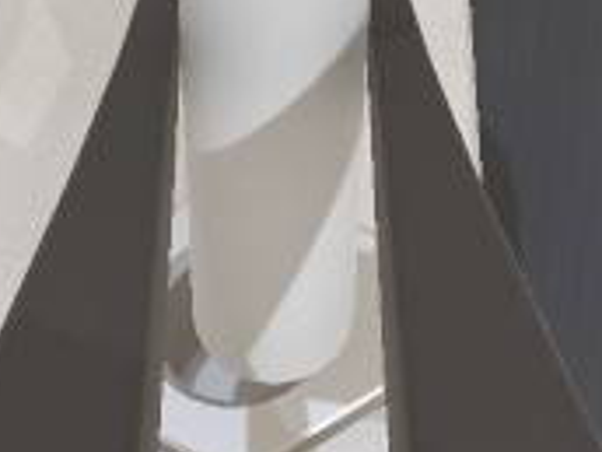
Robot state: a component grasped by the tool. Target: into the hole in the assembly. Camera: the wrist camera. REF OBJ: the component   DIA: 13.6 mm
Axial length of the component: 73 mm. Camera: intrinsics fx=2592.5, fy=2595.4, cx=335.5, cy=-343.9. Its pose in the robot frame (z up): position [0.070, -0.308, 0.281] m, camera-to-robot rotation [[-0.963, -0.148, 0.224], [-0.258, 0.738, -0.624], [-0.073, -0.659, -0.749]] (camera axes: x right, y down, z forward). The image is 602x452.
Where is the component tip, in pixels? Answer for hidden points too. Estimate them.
(273, 307)
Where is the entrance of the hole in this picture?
(237, 316)
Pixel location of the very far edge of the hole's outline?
(223, 244)
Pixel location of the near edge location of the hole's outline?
(252, 392)
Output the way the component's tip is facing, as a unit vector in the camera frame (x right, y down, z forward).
[-0.02, 0.67, 0.75]
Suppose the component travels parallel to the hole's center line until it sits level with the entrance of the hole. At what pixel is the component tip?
(275, 317)
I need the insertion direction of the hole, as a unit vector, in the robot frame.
[0.00, 0.00, -1.00]
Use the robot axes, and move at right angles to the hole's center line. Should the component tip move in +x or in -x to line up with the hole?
+x
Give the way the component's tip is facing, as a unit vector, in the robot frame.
[0.09, 0.03, -1.00]
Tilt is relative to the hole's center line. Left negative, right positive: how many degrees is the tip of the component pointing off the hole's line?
-5.2°
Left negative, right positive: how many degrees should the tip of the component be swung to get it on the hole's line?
5.2°
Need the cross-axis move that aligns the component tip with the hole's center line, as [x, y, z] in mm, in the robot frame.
[3.1, 0.7, 0.0]
